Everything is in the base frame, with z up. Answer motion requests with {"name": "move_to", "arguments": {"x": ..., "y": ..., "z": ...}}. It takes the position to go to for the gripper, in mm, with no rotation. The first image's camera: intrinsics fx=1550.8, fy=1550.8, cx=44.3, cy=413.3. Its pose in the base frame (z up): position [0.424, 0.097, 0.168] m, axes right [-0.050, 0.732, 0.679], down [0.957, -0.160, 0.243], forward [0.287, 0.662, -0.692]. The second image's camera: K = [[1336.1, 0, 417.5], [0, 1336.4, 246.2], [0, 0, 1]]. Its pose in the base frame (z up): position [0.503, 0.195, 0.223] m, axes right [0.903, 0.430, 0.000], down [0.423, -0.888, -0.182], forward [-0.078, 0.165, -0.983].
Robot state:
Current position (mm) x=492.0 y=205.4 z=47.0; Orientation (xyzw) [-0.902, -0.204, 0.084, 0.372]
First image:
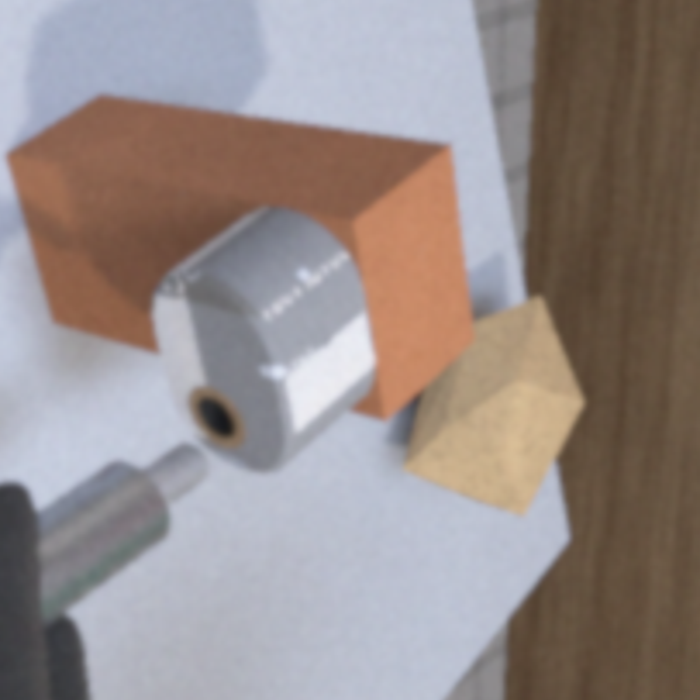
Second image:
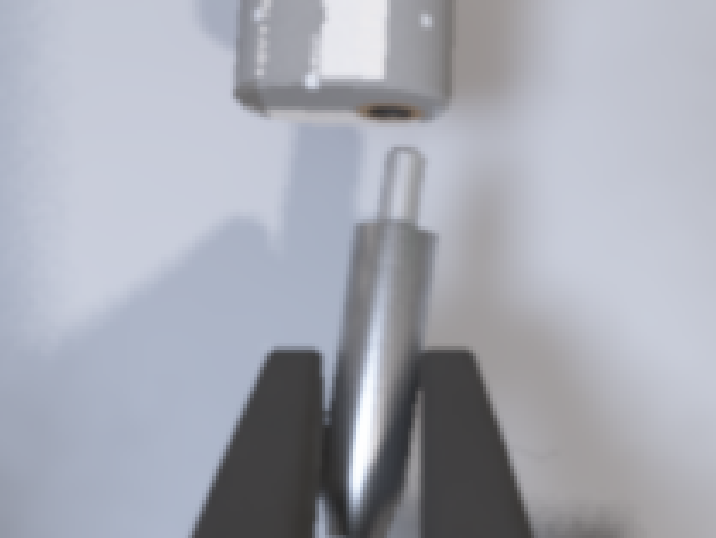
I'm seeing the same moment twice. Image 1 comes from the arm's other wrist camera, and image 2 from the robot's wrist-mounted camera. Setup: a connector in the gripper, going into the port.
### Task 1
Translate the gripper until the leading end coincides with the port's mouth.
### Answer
{"name": "move_to", "arguments": {"x": 487.5, "y": 209.4, "z": 46.3}}
